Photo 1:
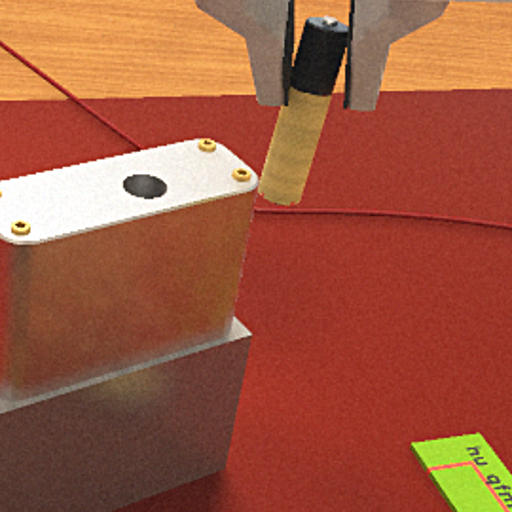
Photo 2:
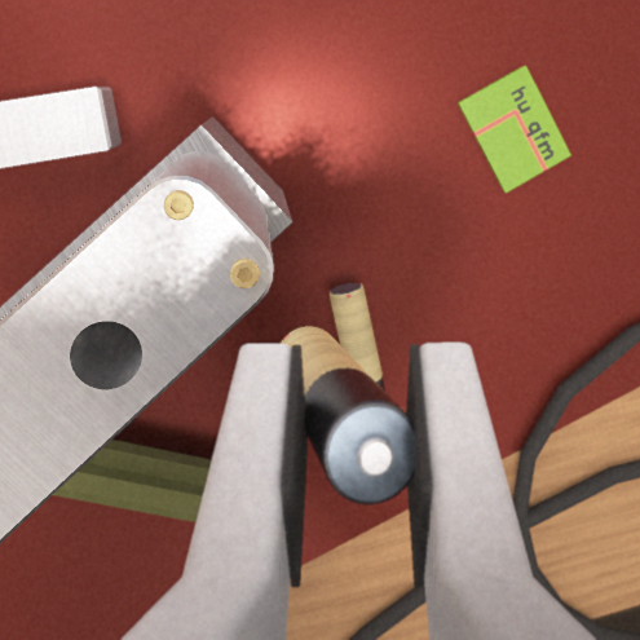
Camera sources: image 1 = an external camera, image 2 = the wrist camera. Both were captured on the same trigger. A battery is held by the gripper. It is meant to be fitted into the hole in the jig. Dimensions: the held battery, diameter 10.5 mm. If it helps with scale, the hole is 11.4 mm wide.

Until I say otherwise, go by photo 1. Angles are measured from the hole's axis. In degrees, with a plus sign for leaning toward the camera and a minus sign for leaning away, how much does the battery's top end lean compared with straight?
-8°

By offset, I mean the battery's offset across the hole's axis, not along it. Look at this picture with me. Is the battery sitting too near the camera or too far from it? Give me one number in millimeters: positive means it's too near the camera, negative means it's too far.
+2.2 mm

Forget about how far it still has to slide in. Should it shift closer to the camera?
No

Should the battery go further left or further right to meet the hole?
left

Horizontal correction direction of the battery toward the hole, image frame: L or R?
L

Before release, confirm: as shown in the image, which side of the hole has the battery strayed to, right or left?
Right

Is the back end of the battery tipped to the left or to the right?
right

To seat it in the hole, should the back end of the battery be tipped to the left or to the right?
left
